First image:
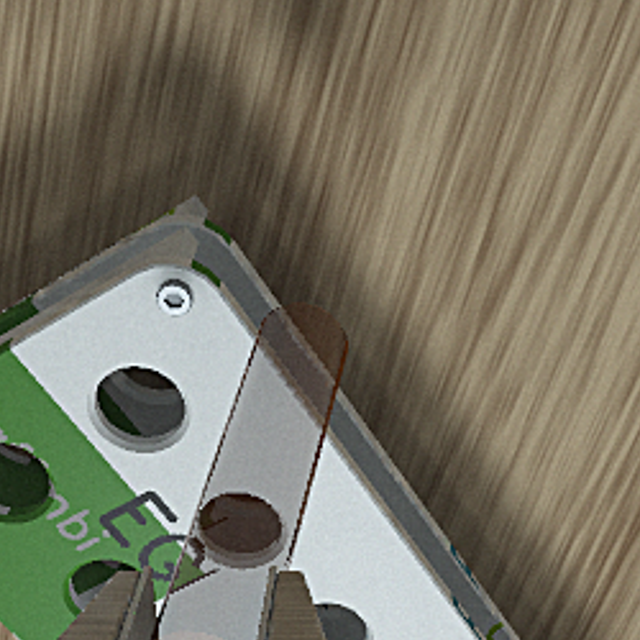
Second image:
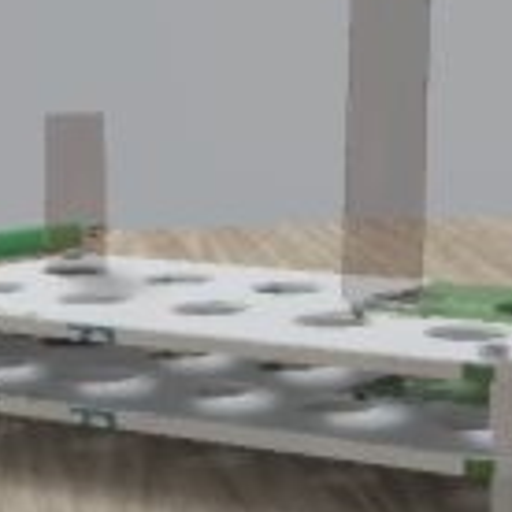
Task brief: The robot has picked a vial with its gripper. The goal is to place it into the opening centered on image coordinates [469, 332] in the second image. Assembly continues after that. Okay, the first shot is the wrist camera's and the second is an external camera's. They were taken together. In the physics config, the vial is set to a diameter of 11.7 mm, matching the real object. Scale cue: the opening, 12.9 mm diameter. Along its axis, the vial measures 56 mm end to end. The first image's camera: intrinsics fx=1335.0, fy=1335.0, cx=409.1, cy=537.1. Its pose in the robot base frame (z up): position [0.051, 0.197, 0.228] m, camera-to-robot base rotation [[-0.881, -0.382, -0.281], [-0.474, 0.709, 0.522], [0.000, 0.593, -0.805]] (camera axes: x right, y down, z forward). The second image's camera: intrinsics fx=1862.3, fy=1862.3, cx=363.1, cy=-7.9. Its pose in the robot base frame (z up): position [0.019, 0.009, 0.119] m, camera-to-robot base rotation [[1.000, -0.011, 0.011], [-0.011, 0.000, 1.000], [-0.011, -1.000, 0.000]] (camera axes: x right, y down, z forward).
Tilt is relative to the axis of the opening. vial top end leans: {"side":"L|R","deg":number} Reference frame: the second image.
{"side":"R","deg":1.9}

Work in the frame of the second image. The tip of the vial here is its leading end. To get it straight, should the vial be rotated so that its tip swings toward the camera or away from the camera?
Away from the camera

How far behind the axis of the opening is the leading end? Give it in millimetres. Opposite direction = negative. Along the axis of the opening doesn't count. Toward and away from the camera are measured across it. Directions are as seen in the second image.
-27

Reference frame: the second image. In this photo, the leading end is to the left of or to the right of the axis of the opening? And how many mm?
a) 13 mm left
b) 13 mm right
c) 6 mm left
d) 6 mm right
a
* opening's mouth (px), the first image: (138, 409)
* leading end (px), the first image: (304, 337)
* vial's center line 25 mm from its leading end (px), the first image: (265, 466)
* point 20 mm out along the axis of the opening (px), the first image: (113, 489)
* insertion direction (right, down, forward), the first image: [0.00, -0.59, 0.81]
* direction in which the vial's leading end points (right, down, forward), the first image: [0.13, -0.70, 0.70]
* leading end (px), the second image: (381, 303)
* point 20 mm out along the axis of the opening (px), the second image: (467, 205)
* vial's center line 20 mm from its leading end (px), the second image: (385, 164)
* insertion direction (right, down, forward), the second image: [0.01, 1.00, 0.00]
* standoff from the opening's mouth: 9 mm
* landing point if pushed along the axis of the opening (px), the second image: (382, 367)
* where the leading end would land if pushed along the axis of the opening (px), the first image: (309, 305)
